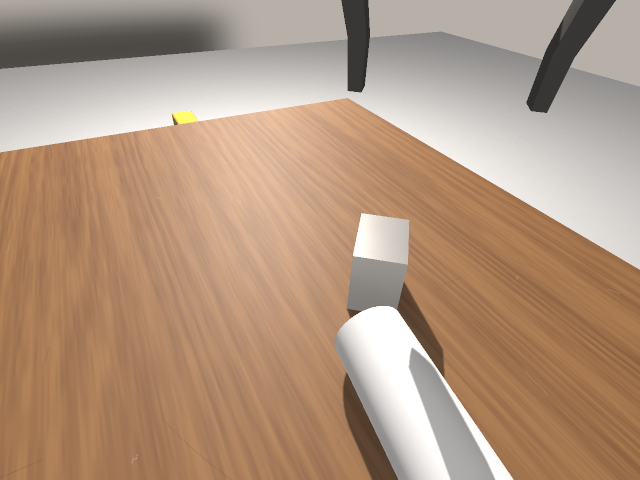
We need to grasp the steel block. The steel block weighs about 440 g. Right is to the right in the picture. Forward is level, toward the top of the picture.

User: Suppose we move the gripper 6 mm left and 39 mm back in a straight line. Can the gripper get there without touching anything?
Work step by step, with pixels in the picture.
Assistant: Path of the gripper's tip: (442, 97) to (451, 125)
Height above the table: 116 mm to 116 mm
Nothing is in the way.
Answer: Yes
